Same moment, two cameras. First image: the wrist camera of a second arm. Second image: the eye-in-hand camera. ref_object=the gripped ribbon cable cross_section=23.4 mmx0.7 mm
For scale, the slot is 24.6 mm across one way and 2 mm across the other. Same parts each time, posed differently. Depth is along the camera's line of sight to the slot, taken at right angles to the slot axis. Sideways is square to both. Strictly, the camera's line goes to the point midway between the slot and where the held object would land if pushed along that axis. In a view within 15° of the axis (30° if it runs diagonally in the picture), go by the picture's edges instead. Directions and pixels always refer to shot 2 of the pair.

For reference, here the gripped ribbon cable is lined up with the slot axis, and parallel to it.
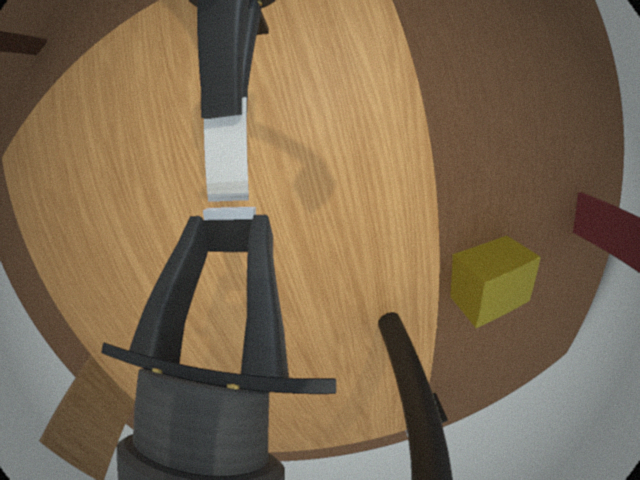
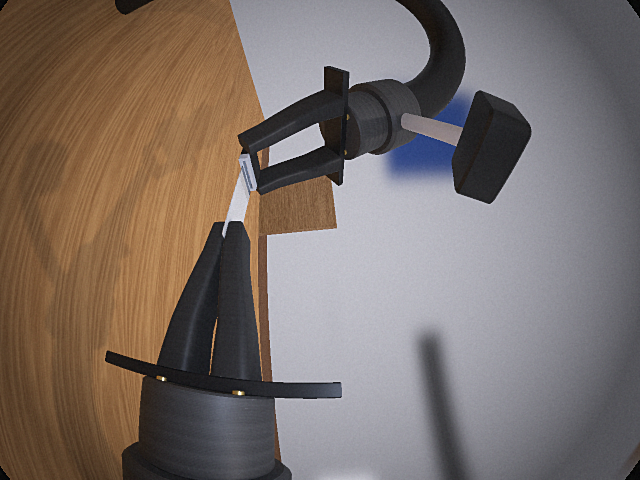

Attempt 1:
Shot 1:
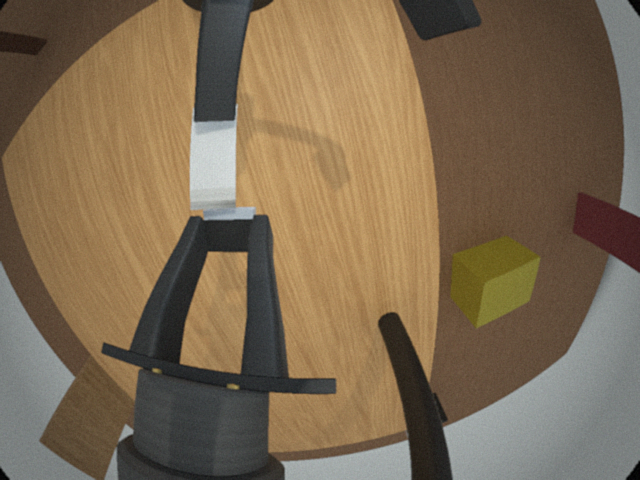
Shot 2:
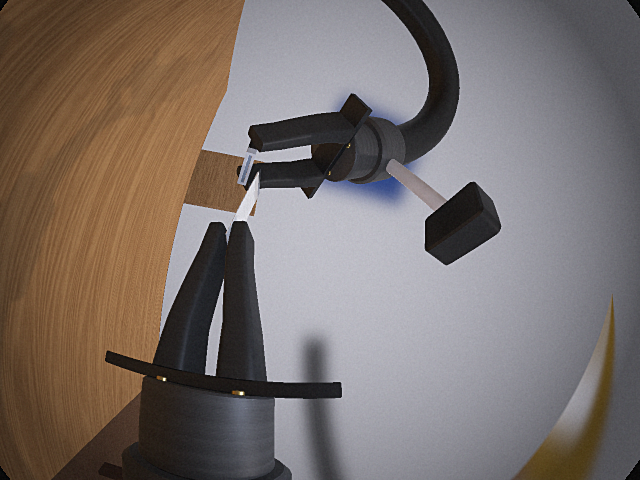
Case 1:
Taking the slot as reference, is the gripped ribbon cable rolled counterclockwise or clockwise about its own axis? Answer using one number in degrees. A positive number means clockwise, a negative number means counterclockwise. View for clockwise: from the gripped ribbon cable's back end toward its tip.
-12.8

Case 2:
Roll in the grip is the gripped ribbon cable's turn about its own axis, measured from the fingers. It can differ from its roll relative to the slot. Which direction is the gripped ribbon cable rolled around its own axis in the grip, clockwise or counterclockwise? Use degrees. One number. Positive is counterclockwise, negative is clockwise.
-14.0

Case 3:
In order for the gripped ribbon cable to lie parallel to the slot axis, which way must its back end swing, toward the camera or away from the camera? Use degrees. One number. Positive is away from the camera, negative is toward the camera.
0.0

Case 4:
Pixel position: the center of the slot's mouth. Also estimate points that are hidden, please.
x=245, y=169

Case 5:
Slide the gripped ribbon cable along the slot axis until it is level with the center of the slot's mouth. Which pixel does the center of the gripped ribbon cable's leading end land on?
x=260, y=178
